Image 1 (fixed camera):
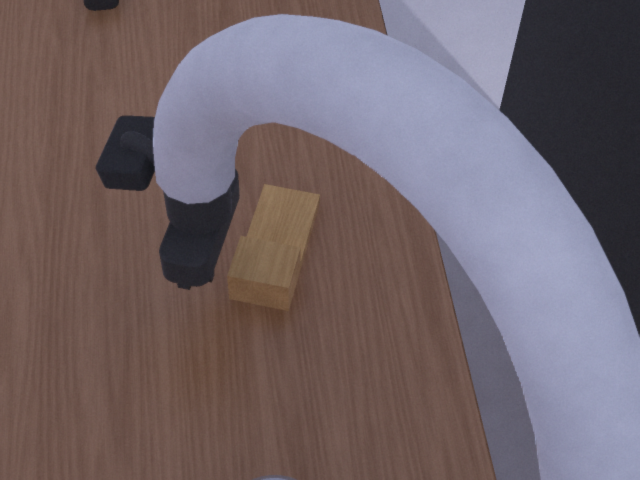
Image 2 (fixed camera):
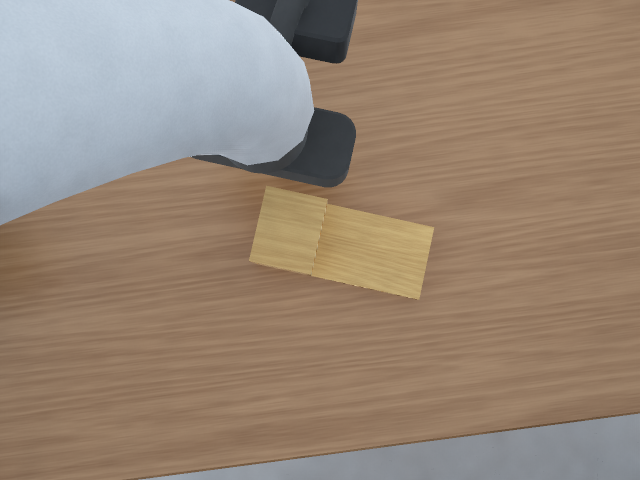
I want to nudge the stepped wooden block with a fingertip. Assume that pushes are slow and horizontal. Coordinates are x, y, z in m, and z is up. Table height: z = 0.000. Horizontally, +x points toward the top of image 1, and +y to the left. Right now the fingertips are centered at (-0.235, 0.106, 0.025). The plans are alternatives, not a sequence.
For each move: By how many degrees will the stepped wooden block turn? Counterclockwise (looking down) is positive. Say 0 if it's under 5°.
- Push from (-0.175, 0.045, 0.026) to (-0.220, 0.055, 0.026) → 0
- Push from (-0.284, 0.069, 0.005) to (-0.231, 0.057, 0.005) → 0
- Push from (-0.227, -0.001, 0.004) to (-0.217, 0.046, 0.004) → -8
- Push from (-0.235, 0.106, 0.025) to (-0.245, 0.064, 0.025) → 20
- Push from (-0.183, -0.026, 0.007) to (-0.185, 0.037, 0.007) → 12
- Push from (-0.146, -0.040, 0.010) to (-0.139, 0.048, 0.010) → 29
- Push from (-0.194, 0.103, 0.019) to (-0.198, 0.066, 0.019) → 0
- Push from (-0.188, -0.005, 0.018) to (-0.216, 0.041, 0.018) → -18
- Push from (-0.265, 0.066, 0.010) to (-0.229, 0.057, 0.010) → 0
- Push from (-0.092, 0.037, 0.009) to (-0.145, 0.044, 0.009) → 0
